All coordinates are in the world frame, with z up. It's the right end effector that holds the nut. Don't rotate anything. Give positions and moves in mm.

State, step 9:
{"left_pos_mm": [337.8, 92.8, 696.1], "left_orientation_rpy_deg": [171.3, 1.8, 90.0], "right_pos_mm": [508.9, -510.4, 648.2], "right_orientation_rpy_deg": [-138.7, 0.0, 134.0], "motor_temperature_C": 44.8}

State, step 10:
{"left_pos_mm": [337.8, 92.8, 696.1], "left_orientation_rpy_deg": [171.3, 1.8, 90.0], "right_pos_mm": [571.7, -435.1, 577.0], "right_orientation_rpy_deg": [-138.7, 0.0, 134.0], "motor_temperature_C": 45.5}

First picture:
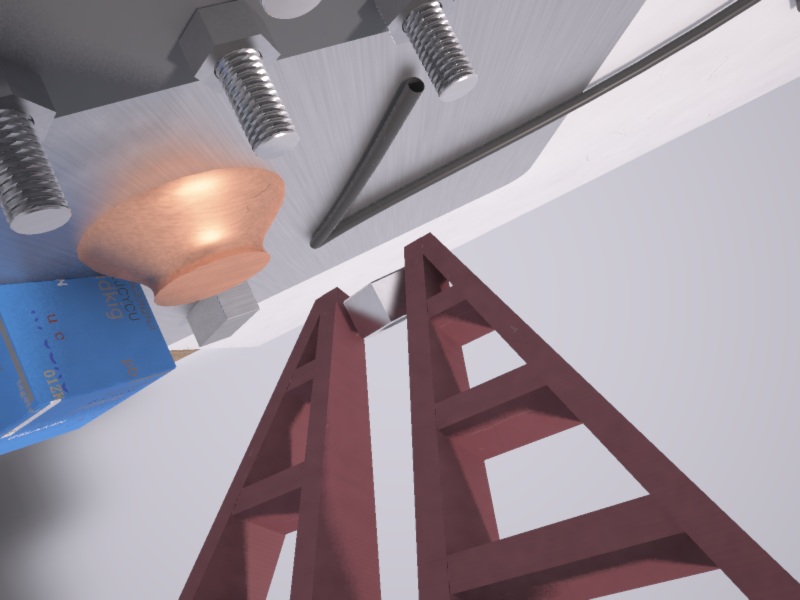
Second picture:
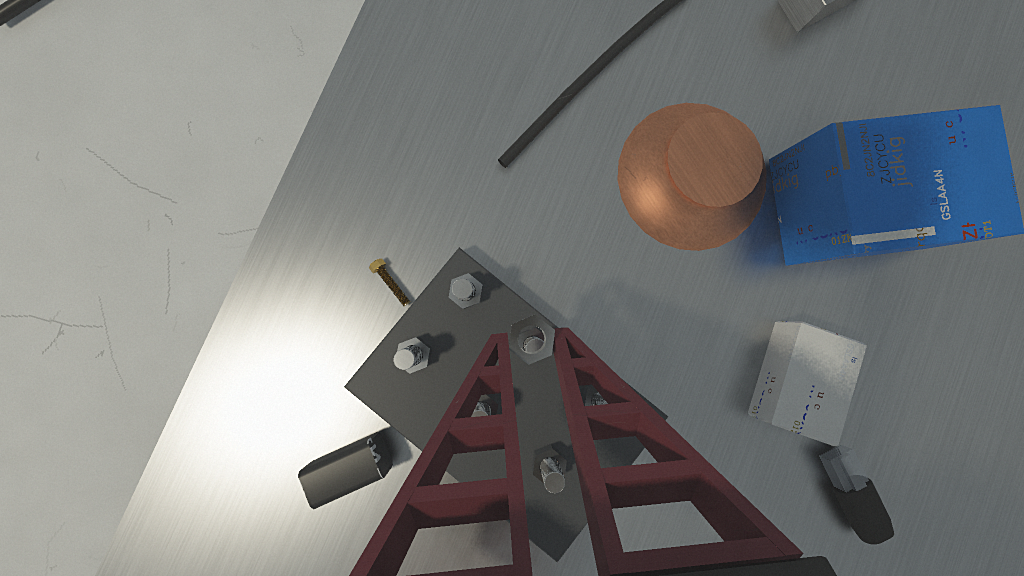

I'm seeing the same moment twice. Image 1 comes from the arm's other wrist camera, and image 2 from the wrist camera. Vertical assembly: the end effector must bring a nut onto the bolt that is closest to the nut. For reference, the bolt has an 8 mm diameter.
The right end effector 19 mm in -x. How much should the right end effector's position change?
[-19.0, 0.0, 0.0]
